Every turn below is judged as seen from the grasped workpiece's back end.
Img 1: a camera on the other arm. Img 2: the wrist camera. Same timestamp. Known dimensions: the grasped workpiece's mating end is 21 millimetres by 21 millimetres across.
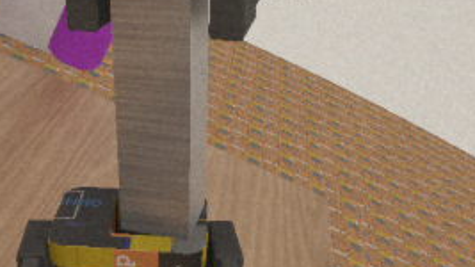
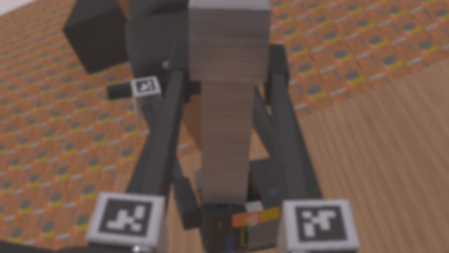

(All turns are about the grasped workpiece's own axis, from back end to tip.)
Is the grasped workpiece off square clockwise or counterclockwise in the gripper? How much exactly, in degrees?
0 deg
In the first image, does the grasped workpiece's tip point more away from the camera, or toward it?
Away
